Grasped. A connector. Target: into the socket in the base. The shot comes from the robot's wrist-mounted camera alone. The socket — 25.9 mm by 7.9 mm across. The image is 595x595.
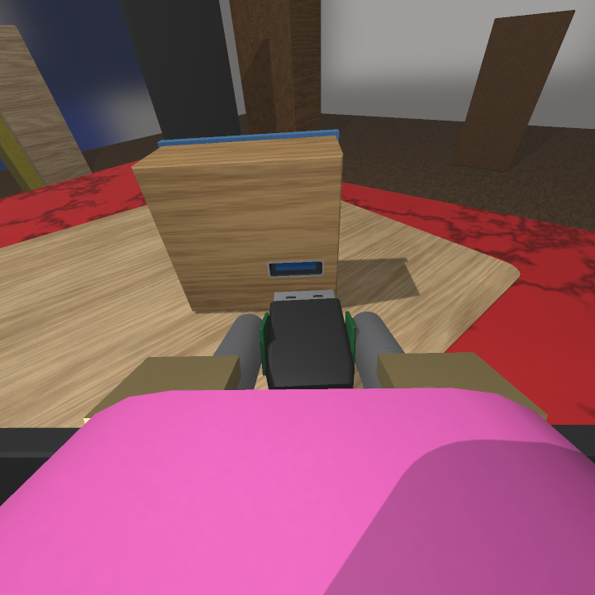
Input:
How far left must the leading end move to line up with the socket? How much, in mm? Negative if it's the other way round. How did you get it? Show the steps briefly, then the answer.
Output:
Leading end at (304, 297), socket at (295, 269)
Gap along the axis ≈ 21.9 mm
Pushed straight in, it lands at (303, 267)
Its miss has a component of 8.1 px right
Scale that way ≈ 2.03 px/mm
Offset = 8.1 / 2.03 = 4.0 mm
Final answer: 4.0
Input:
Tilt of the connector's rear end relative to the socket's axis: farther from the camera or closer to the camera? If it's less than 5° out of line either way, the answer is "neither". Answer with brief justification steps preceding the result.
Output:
If it were straight, the connector would be seen about 41° from end-on
It's seen about 41° from end-on
Its rear end leans 41 - 41 = 0°
Final answer: neither
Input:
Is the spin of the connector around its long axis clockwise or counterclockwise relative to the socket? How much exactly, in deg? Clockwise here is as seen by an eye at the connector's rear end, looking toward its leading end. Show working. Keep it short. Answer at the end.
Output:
Across its leading end, its midline runs from (274, 298) to (333, 295)
Matched to the socket, that would run from (275, 298) to (333, 295)
So it's rolled about 1° clockwise
Final answer: Clockwise, 1°
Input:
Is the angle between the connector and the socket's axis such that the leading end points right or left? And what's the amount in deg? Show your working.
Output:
Leading end at (304, 297)
30 mm back along its center line: (308, 353)
If it were straight, that would be at (304, 353)
The difference has a component of 3.4 px right
At about 2.85 px/mm, that's 3.4 / 2.85 = 1.2 mm
Its rear end leans asin(1.2 / 30) = 2° that way, so its leading end points left
Final answer: Left, 2°
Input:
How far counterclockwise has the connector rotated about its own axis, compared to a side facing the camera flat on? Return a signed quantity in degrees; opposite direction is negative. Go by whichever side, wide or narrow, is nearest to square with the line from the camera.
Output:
-2
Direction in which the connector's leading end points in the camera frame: [-0.03, -0.66, 0.75]
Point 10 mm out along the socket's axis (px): (295, 281)
